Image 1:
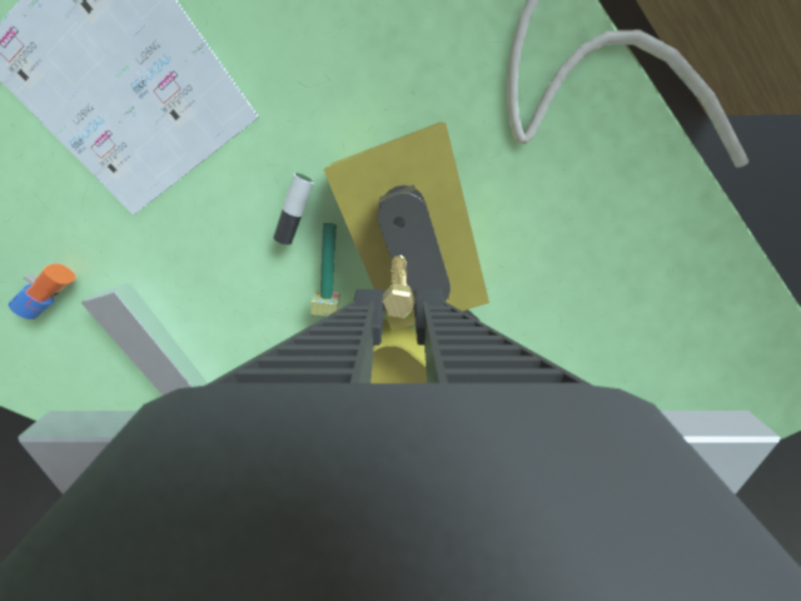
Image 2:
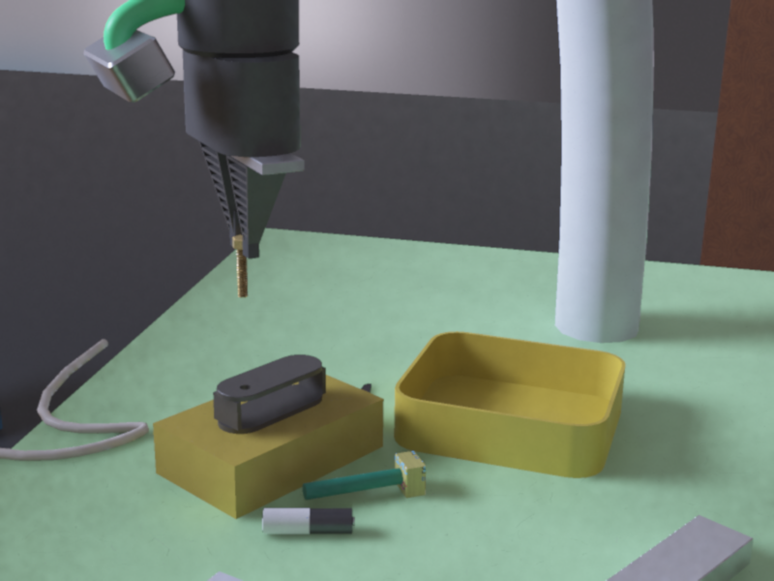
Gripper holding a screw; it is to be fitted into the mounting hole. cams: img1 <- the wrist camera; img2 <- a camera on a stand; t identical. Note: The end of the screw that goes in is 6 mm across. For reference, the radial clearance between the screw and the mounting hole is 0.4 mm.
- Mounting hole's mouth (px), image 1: (399,222)
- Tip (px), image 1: (398,262)
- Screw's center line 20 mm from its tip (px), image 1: (398,283)
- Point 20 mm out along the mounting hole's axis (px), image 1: (399,233)
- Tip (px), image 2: (243,296)
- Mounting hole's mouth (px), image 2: (245,387)
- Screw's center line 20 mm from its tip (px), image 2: (242,263)
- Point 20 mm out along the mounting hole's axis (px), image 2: (244,356)
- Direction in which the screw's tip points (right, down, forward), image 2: [-0.02, 0.94, 0.35]
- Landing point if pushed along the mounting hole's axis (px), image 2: (245,387)
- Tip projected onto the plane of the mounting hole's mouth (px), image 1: (399,222)
